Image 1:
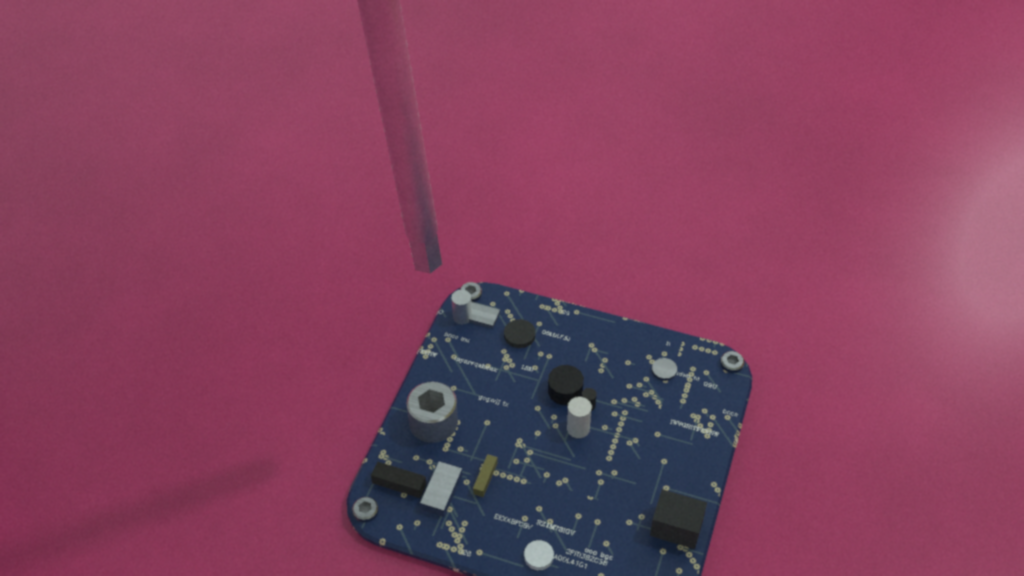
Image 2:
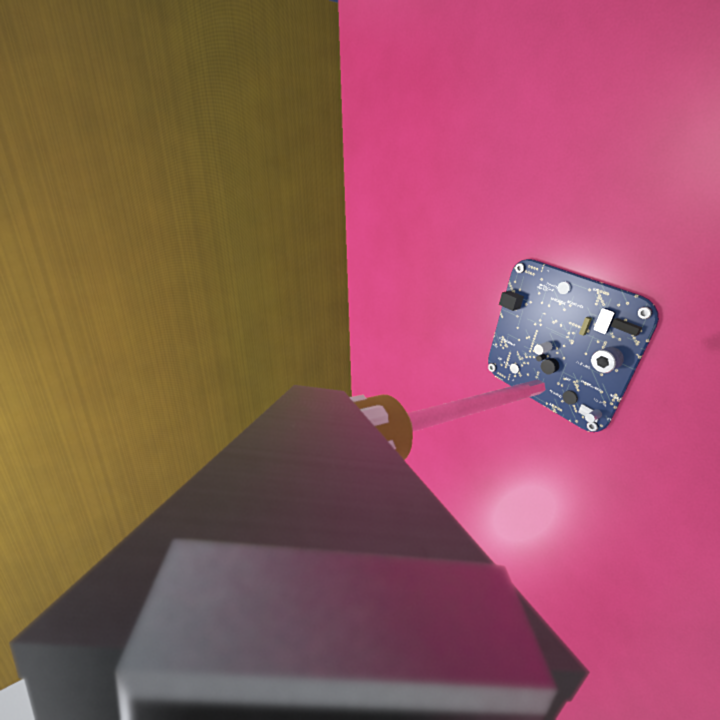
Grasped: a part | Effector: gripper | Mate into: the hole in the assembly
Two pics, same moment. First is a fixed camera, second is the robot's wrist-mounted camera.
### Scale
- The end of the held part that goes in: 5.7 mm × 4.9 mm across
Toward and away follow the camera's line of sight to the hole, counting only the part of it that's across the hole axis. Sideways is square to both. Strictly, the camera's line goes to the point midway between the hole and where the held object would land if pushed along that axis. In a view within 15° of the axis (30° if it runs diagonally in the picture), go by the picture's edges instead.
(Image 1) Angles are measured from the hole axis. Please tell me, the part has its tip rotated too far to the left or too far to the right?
Too far to the right.
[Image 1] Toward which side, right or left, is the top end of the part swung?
left
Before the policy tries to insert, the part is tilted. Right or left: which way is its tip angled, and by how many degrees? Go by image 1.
Right, 3.0 degrees
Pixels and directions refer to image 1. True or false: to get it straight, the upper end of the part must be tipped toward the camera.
False
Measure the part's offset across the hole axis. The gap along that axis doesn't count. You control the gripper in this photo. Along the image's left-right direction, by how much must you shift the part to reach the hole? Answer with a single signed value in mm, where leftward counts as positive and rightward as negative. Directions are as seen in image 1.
+1.9 mm
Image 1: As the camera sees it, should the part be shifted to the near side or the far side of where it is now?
the far side
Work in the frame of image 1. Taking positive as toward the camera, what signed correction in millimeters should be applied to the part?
-1.0 mm
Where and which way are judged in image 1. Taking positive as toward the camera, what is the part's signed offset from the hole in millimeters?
+1.0 mm
